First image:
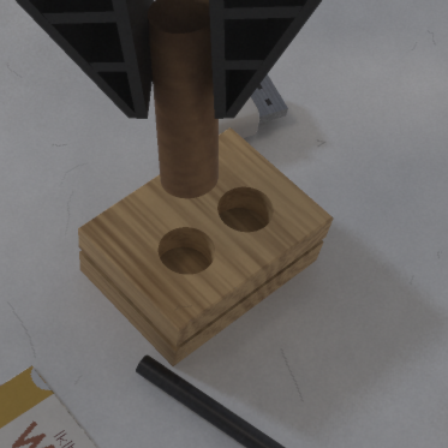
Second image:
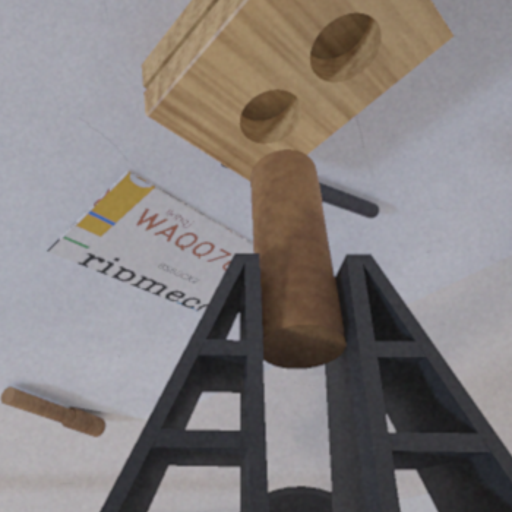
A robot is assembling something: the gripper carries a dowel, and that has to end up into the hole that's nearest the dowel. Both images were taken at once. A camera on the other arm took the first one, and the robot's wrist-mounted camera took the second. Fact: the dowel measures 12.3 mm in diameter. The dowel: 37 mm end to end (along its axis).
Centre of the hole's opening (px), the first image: [186, 250]
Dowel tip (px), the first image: [189, 177]
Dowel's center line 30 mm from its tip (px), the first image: [184, 48]
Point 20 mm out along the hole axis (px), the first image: [195, 193]
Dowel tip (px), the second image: [283, 177]
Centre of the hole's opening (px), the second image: [270, 118]
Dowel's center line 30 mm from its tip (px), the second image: [297, 308]
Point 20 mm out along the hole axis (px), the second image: [289, 187]
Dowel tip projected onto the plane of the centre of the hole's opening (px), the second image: [264, 105]
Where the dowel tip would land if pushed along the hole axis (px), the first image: [180, 238]

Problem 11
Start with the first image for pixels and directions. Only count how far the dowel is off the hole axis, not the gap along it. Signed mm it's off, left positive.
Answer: 1.8 mm

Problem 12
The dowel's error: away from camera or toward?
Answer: Away from the camera.

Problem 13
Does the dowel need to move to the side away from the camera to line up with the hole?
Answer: No

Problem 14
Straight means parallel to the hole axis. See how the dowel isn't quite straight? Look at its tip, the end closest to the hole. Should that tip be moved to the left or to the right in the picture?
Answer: Left

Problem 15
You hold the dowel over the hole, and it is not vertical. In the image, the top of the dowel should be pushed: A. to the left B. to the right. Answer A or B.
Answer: B

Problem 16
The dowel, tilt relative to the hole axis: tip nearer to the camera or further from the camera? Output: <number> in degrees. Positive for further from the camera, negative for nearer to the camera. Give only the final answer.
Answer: -5

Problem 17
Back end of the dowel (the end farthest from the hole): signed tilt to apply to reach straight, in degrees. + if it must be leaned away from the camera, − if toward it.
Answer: -5°

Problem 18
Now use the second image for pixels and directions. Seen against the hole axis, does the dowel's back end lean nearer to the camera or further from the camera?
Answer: Nearer
